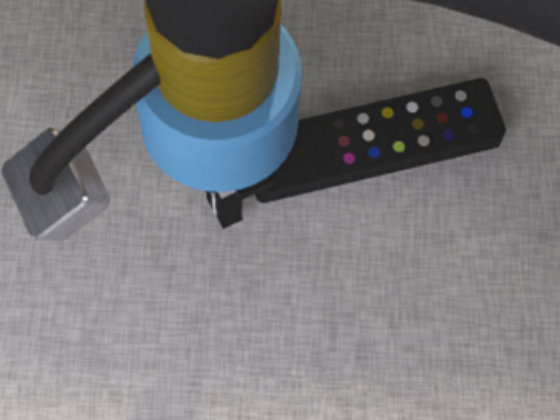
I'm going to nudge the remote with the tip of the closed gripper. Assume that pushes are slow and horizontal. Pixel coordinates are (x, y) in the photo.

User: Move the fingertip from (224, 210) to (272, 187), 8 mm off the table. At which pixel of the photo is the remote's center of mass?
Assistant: (373, 139)

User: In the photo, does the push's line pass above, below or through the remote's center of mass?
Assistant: Through it

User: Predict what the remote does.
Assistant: It slides along with almost no turn.
